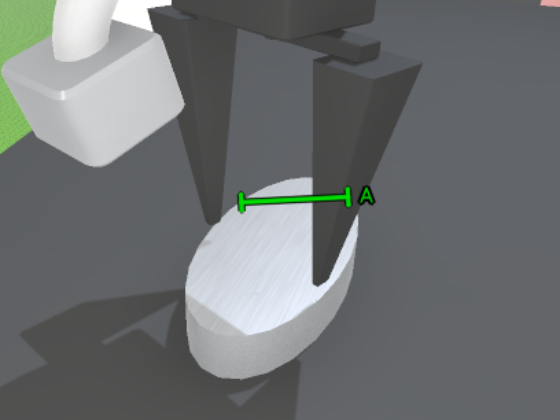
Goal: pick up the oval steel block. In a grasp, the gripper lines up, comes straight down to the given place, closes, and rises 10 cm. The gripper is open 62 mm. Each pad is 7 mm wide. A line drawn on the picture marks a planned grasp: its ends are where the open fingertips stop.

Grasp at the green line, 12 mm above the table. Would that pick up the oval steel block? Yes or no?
No
